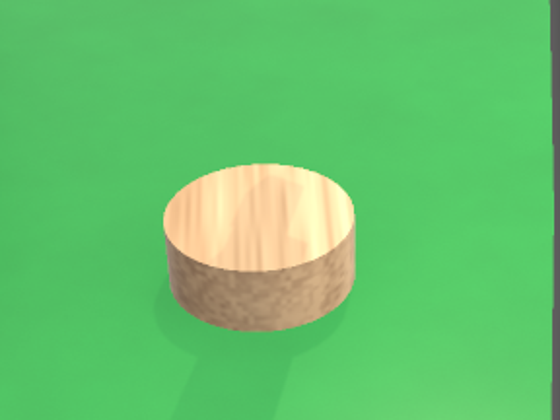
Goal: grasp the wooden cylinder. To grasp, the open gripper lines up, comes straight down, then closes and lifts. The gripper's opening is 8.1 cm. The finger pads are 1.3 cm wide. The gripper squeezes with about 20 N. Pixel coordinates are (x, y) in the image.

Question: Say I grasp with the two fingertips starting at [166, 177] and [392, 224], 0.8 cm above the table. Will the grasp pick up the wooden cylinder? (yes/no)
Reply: no
